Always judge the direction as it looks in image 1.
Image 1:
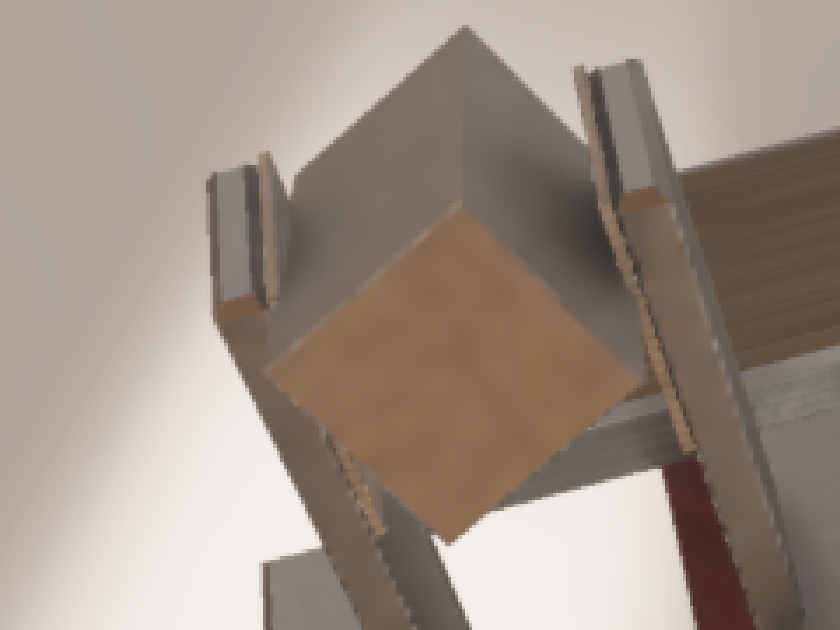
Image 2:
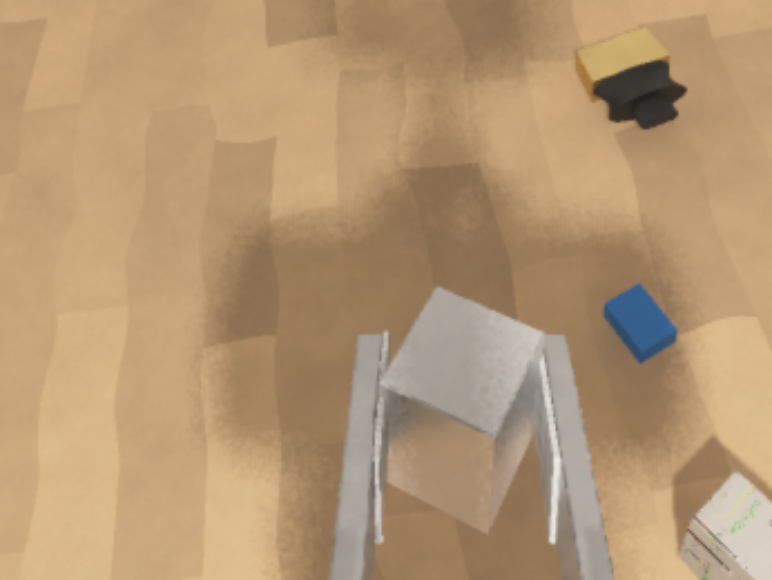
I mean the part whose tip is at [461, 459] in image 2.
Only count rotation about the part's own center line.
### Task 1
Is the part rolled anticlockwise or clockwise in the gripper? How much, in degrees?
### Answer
Anticlockwise, 27°
